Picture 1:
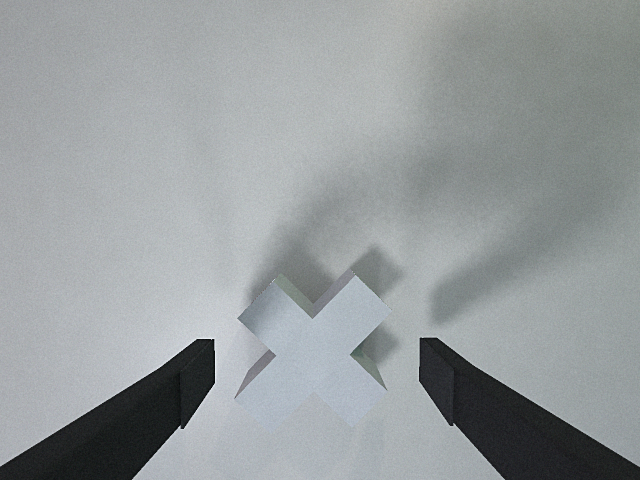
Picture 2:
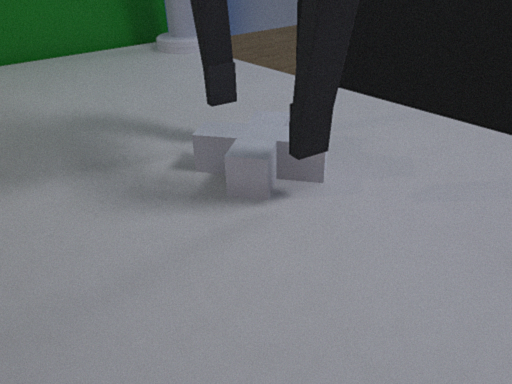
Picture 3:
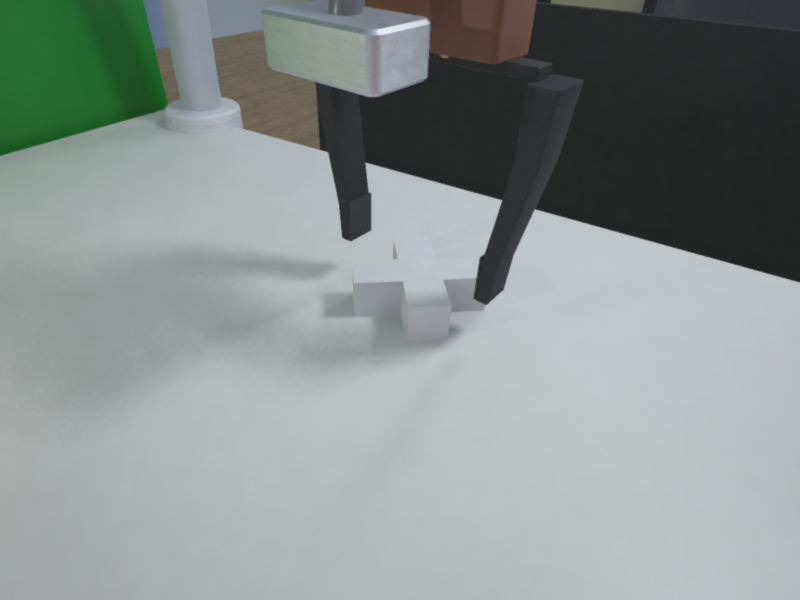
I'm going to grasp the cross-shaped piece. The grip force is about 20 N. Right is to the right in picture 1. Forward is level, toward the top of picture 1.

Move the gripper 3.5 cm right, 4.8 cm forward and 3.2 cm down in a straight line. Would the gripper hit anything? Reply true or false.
true
